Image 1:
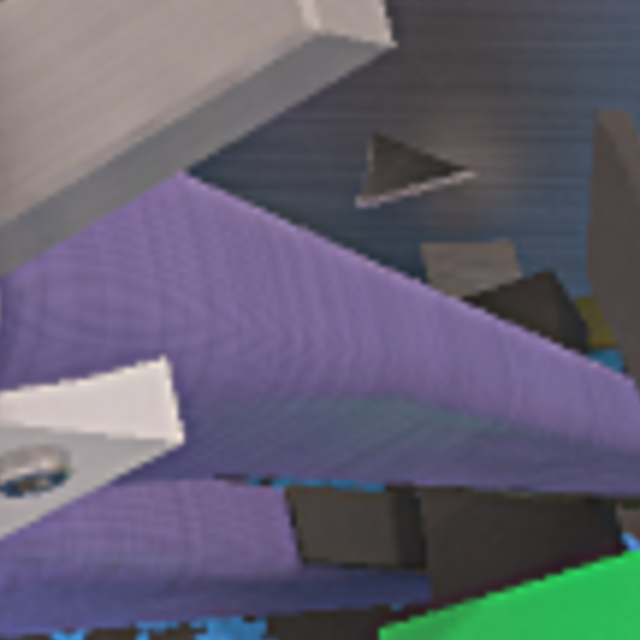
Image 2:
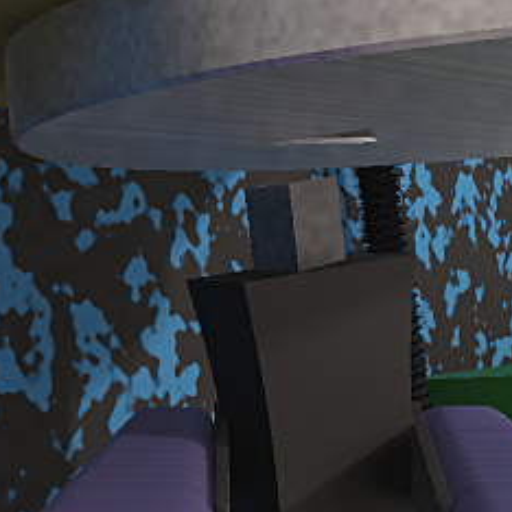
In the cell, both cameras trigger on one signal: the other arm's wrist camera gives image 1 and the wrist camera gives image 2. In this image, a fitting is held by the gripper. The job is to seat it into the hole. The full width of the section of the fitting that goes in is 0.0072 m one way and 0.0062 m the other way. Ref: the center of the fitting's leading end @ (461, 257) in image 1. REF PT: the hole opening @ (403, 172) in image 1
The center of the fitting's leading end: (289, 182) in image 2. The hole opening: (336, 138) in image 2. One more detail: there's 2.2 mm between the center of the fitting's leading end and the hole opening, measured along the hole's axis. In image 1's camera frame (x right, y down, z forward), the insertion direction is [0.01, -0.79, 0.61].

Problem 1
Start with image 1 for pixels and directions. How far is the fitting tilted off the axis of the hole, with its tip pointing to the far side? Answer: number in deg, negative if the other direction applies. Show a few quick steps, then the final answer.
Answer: If it were straight, the fitting would be seen about 55° from end-on
It's seen about 58° from end-on
Its tail end leans 58 - 55 = 3° to the far side, so its tip points to the near side
So: -3
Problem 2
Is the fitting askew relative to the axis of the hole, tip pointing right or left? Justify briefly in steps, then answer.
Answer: Tip at (461, 257)
30 mm back along its center line: (540, 603)
If it were straight, that would be at (494, 599)
The difference has a component of 45.8 px right
At about 14.06 px/mm, that's 45.8 / 14.06 = 3.3 mm
Its tail end leans asin(3.3 / 30) = 6° that way, so its tip points left
So: left
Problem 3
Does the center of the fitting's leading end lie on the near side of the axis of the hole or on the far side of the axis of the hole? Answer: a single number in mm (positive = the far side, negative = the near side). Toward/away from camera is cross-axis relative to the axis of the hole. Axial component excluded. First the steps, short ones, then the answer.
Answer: Image 1: tip at (461, 257), hole at (403, 172)
Image 2: tip at (289, 182), hole at (336, 138)
Let g be the gap along the axis, d the offset away from image 1's camera, and s the offset to the right in image 1
s ≈ 3.7 mm
In image 1 it looks 6.8 mm out along the axis: 0.81 g + 0.59 d = 6.8
In image 2 it looks -3.7 mm across the axis (right is positive): -0.73 d + 0.69 s = -3.7
Solving: g = 2.2 mm, d = 8.6 mm
So: +8.6
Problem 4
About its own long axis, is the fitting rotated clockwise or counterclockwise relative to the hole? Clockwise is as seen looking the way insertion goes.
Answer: counterclockwise
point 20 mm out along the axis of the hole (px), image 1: (423, 396)
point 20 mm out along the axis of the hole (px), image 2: (355, 421)
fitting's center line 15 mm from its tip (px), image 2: (311, 376)
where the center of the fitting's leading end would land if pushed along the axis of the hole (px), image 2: (287, 154)
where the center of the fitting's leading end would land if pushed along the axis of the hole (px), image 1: (458, 234)
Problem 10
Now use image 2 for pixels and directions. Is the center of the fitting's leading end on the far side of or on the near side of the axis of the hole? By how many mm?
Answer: 8.7 mm to the far side
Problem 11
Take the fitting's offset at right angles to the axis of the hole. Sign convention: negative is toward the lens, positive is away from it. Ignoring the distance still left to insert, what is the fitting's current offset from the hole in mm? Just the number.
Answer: 8.7
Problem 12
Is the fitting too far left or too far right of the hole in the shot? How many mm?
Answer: Left, 3.6 mm
